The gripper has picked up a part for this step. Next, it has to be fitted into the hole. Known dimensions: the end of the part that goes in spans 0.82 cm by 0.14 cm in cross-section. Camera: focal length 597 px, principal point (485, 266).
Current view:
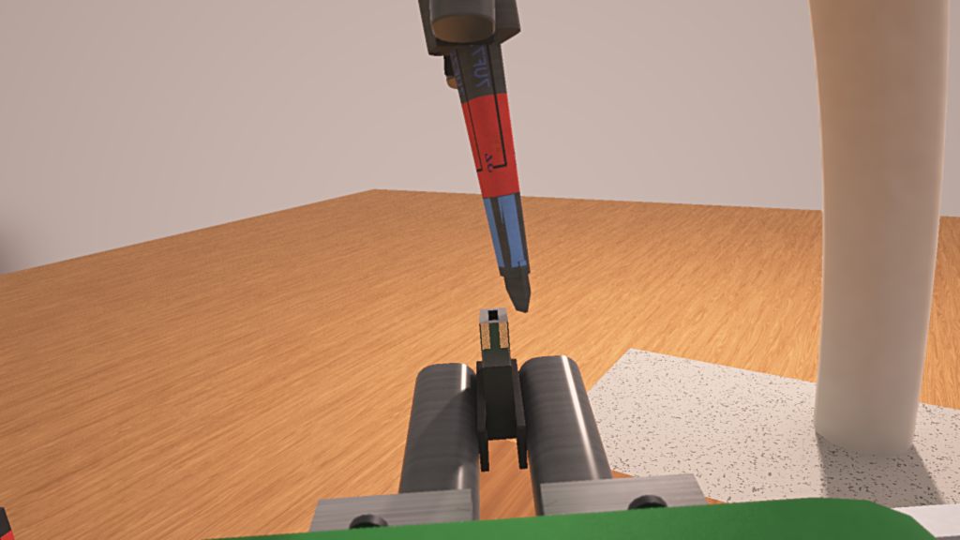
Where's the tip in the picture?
(521, 311)

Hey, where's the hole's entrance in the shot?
(493, 315)

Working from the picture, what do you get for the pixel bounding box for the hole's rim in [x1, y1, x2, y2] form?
[488, 309, 498, 320]

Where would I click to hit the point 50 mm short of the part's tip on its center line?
(476, 58)

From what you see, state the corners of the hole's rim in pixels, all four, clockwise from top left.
(488, 310), (497, 309), (498, 319), (488, 320)

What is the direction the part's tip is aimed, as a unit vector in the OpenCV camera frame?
[0.18, 0.97, 0.16]

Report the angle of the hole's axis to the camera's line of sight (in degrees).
76.5 degrees

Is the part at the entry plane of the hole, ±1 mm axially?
yes

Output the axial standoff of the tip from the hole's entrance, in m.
0.0003 m

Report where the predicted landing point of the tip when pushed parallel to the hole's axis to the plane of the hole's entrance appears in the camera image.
(522, 312)

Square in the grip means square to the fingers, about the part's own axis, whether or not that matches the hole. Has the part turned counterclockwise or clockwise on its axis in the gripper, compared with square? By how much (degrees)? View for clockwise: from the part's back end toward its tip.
counterclockwise, 24.6 degrees

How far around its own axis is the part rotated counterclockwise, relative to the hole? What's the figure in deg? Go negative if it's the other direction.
25.2

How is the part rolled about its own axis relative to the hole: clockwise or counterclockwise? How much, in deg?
counterclockwise, 25.2 degrees

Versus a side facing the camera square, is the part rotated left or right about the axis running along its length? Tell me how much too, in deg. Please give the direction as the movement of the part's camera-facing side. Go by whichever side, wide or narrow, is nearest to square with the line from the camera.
right, 26.5 degrees
